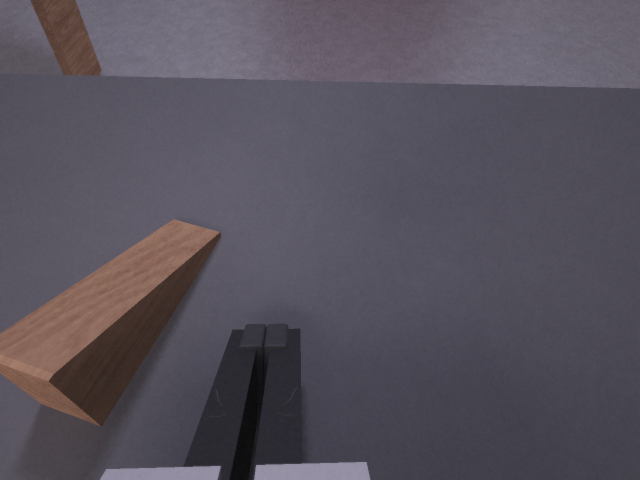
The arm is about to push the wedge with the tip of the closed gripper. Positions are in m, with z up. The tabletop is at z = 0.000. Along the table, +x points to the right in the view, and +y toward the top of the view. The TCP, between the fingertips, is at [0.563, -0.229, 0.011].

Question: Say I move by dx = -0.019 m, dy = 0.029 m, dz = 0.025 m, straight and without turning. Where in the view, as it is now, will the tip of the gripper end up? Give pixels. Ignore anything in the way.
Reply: [211, 243]

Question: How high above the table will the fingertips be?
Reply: 0.036 m

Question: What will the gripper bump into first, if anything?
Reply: Nothing

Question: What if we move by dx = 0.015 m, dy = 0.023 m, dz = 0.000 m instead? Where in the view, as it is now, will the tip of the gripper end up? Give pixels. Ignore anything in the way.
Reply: [313, 301]

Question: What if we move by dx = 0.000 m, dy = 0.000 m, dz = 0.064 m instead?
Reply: [250, 230]

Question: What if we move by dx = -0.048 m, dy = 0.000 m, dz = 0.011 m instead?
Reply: [107, 340]

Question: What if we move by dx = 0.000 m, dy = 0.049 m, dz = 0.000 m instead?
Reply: [277, 244]
